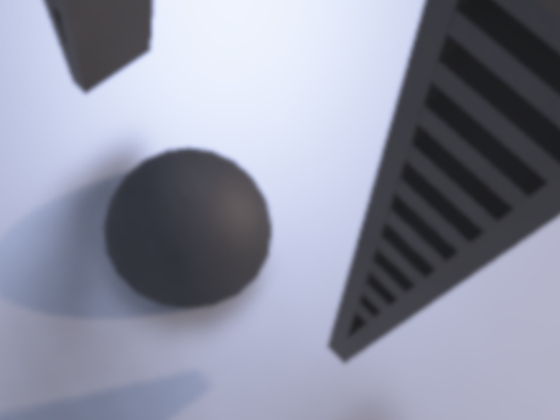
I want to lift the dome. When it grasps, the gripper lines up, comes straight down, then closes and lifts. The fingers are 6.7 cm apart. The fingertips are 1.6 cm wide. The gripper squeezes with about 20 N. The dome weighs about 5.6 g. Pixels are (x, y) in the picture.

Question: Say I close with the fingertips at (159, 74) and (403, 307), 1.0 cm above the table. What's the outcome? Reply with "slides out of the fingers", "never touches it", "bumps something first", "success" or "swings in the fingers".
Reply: slides out of the fingers
